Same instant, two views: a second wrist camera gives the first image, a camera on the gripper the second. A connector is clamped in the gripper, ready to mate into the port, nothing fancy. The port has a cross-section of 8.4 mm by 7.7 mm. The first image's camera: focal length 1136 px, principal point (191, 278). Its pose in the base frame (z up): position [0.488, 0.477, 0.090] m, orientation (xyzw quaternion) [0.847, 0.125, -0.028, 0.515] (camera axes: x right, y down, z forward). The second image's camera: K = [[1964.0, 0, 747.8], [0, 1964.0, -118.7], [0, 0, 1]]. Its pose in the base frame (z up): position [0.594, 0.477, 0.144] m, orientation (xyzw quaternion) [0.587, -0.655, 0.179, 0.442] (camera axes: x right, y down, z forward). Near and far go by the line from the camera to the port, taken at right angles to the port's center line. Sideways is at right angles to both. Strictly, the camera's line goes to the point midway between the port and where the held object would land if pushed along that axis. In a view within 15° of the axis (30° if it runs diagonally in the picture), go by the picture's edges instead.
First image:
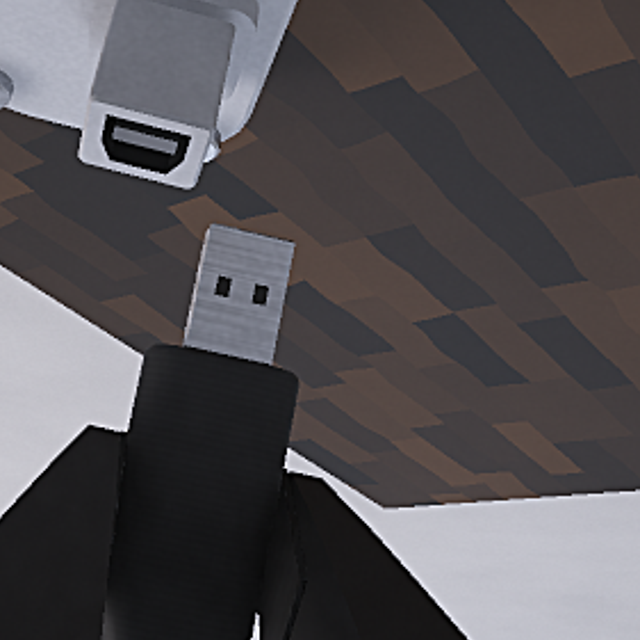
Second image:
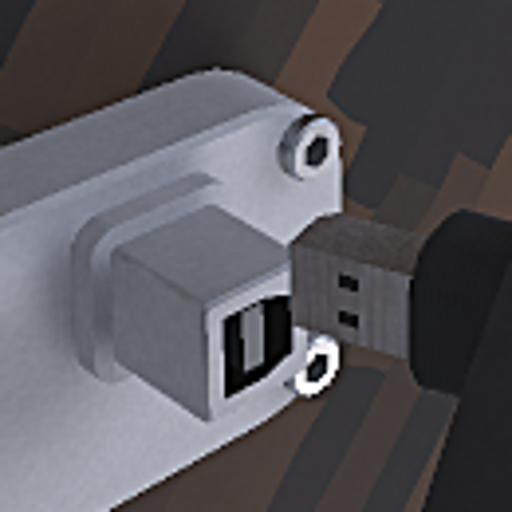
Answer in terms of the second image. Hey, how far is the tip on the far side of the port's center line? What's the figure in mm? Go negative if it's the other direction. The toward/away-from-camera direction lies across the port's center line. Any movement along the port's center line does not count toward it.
-8.8
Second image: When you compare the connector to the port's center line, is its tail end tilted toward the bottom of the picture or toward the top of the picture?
Up
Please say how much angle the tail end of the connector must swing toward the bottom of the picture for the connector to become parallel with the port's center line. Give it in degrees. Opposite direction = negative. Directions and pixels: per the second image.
+13
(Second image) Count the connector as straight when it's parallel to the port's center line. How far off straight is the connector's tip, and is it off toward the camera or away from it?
11°, toward the camera
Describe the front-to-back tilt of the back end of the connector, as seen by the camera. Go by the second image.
Leaning away from the camera
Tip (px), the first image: (247, 239)
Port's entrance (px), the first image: (143, 147)
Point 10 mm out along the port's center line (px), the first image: (122, 233)
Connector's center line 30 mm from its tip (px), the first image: (184, 555)
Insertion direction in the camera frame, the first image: [0.18, -0.87, 0.47]
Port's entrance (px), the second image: (259, 341)
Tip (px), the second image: (312, 261)
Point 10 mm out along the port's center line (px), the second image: (335, 389)
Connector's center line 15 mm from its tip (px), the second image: (472, 305)
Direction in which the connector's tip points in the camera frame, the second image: [-0.93, -0.18, 0.31]
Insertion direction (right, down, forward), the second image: [-0.79, -0.28, 0.55]
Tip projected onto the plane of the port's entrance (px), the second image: (253, 227)
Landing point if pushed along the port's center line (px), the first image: (259, 174)
